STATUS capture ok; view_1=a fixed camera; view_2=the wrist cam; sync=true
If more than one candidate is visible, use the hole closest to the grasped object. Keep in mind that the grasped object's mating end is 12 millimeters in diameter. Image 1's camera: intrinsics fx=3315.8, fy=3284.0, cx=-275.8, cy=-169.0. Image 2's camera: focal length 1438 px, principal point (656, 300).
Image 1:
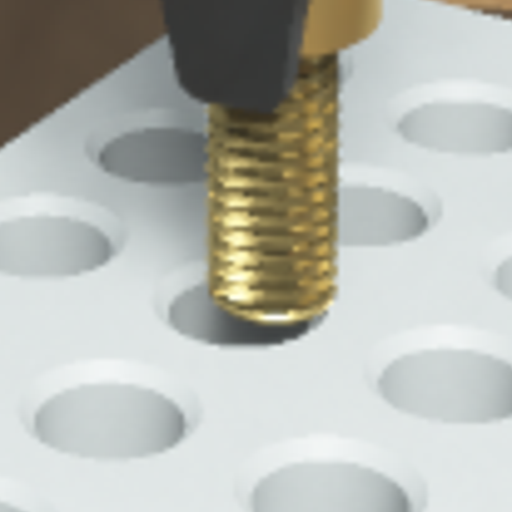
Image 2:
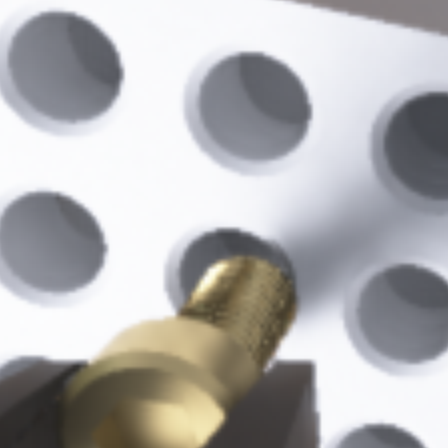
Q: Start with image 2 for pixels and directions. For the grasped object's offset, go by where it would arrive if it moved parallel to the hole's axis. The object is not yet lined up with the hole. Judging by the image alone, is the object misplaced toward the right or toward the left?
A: Toward the right
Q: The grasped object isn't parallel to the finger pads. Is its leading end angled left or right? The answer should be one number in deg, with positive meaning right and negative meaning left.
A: 0.0
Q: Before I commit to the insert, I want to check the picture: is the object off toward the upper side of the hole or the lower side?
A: It's off toward the lower side in the picture.
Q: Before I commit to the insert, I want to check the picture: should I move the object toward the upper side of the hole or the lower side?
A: Move it toward the upper side in the picture.
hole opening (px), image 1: (240, 301)
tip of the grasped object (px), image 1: (271, 292)
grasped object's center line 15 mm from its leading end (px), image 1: (273, 149)
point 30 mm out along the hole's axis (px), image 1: (242, 8)
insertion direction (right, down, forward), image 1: [0.05, 0.92, 0.39]
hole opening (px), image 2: (229, 283)
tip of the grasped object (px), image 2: (250, 300)
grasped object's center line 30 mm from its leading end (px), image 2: (176, 406)
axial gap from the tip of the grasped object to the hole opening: 0.01 cm
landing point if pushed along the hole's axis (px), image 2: (251, 300)
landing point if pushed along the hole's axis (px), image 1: (271, 294)
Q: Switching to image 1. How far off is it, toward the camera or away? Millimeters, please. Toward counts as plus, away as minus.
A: -1.5 mm
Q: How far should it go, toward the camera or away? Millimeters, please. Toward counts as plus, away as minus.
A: +1.5 mm
